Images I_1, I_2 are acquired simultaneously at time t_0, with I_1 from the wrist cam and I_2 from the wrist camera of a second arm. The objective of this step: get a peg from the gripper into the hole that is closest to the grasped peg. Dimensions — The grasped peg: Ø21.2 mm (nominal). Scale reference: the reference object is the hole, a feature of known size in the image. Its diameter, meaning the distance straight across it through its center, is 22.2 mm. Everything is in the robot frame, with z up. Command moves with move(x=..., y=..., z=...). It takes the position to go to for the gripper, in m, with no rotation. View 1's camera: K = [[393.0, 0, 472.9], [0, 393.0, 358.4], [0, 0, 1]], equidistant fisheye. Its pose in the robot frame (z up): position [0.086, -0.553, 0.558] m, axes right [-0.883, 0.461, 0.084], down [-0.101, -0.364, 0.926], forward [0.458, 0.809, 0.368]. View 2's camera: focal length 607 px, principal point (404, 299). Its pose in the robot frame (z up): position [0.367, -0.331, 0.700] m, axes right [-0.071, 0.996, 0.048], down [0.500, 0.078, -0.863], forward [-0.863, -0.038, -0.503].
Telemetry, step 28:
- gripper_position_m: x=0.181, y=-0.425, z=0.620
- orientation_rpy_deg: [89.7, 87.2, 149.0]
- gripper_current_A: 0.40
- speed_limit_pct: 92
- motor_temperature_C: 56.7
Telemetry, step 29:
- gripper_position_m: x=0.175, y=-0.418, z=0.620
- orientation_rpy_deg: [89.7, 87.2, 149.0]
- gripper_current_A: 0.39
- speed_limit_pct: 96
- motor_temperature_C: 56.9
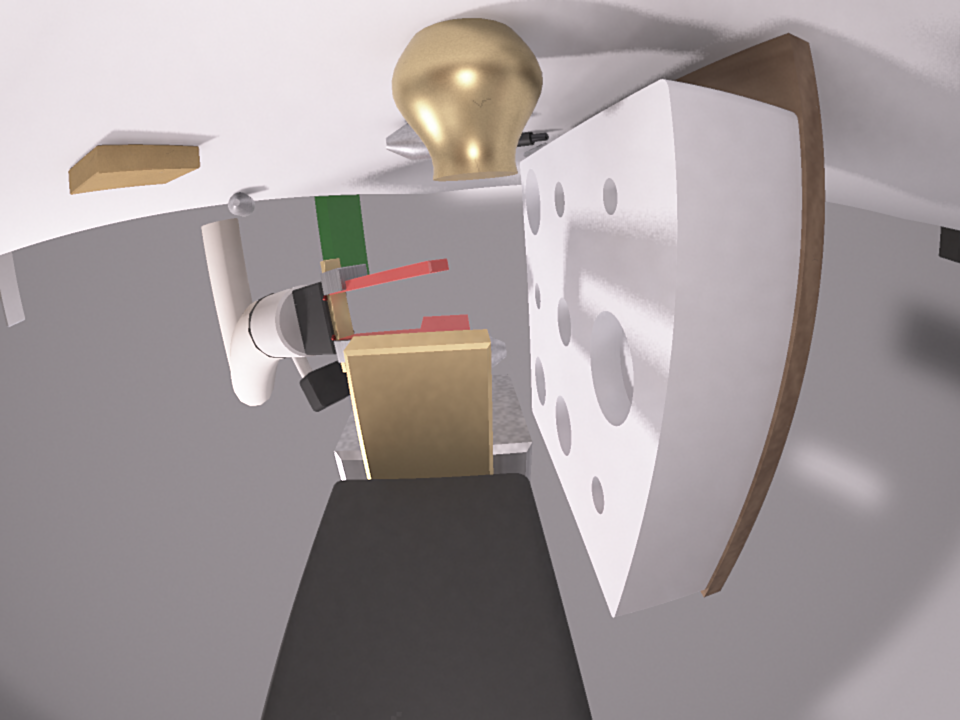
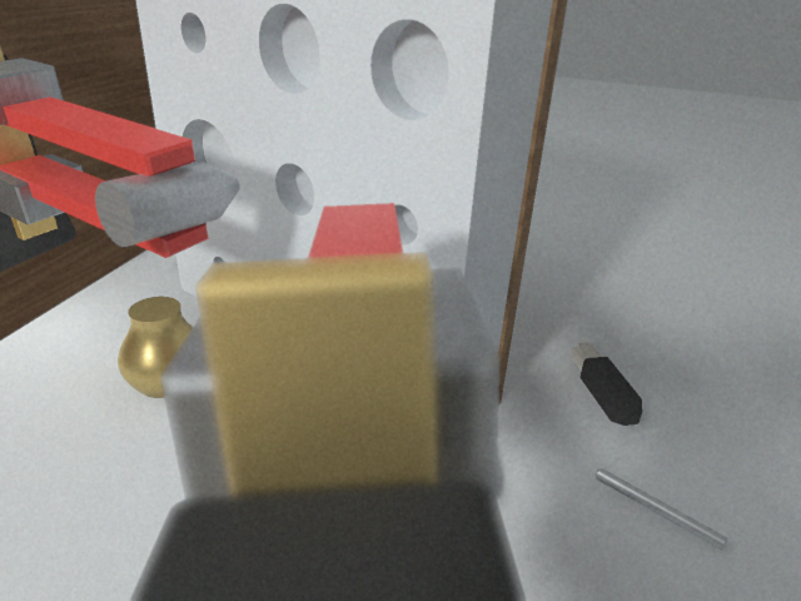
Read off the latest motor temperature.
56.9 C
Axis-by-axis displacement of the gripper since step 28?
x=-0.006, y=0.007, z=0.000
